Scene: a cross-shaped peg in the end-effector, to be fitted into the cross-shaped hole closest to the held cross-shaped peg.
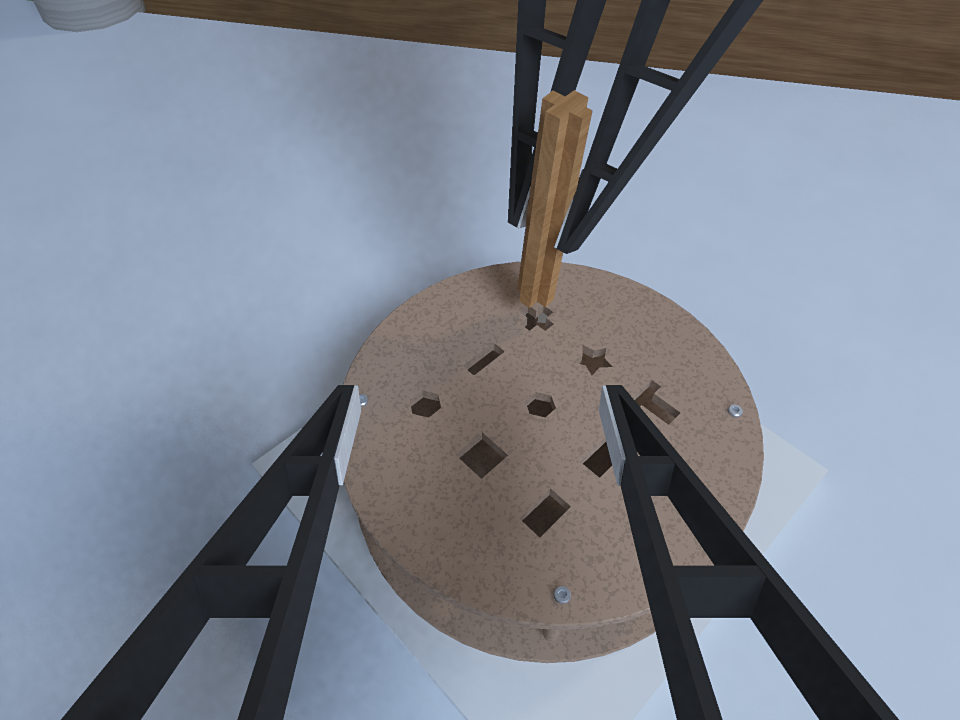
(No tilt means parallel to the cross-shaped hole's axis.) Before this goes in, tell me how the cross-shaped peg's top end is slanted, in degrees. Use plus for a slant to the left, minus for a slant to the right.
-3°

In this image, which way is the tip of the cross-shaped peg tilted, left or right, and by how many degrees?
Left, 3 degrees

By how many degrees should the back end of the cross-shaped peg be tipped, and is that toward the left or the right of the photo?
3°, toward the left.

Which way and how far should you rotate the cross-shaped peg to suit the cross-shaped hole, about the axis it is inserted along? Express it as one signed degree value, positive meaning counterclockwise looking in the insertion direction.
-6°

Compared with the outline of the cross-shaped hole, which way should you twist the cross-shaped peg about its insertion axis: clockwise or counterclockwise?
Twist it clockwise.

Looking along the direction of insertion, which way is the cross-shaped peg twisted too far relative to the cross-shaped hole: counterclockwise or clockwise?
counterclockwise

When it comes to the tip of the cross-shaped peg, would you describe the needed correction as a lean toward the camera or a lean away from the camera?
Toward

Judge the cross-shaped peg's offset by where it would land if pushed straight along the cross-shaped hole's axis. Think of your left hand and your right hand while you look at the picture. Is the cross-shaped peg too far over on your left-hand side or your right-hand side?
It's too far over on the left-hand side.

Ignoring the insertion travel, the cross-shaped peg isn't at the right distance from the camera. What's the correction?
Bring it closer to the camera.
